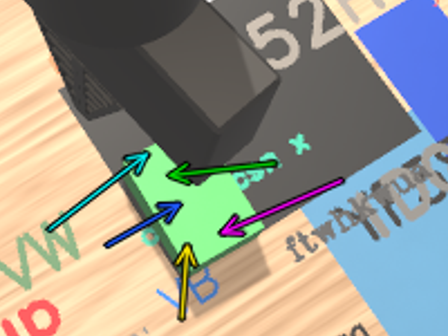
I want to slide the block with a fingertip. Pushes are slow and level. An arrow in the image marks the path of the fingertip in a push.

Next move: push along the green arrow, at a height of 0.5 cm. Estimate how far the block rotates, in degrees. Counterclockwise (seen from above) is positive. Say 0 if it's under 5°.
30
